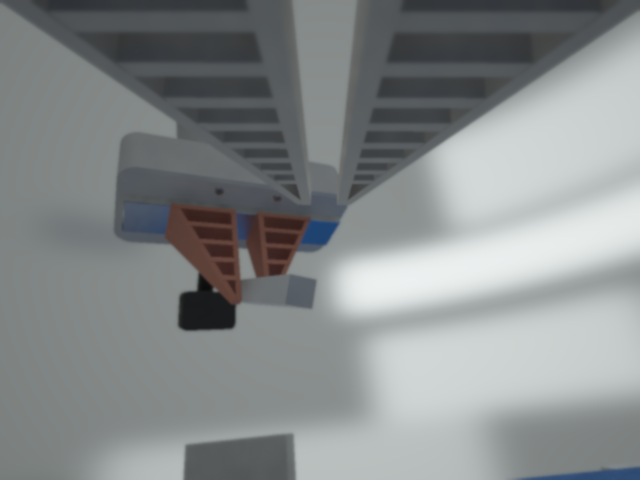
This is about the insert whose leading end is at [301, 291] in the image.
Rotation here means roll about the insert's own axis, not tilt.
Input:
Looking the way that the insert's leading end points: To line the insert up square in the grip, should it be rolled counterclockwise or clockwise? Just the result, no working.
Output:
clockwise
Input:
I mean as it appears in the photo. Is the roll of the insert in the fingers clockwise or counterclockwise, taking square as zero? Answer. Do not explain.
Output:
clockwise
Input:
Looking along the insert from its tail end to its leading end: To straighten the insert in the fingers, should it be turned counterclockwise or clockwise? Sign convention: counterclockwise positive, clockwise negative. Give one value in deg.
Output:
-9
